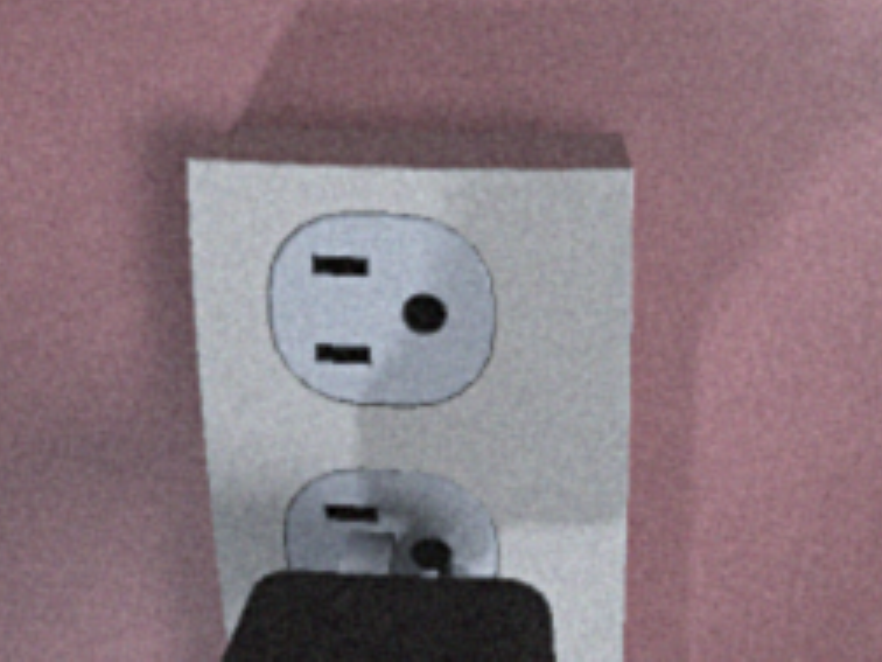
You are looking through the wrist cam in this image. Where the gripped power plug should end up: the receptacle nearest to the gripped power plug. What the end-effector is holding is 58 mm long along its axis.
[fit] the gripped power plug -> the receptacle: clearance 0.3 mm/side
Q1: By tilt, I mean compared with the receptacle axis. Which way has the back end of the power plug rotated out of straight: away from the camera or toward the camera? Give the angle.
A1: Toward the camera, 3°

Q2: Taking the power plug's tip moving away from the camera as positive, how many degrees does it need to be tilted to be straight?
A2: -3°

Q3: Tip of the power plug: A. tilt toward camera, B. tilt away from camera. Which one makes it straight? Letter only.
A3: A

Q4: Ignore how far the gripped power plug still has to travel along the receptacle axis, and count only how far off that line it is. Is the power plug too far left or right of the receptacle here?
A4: right

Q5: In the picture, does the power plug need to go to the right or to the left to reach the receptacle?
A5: It needs to go to the left.

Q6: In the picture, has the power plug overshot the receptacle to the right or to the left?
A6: It has overshot to the right.
